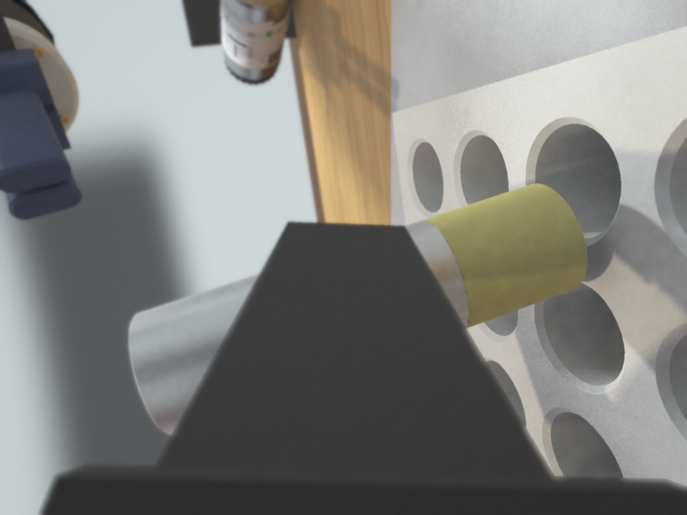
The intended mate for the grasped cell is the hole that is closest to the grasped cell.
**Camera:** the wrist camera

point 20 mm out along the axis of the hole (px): (459, 205)
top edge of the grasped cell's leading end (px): (533, 183)
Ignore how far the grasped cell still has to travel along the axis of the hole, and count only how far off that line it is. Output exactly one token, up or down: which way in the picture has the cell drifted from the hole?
down
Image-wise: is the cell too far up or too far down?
Too far down
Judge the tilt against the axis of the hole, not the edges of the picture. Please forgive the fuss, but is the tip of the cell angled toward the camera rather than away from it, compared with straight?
Yes
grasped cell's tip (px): (550, 236)
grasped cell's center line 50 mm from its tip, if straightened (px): (243, 307)
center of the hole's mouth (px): (567, 184)
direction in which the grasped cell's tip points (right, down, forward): [0.94, -0.31, 0.12]
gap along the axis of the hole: 5.0 mm
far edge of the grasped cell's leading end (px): (522, 239)
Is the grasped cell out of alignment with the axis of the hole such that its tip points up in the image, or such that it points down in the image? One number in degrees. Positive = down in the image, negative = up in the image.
-6
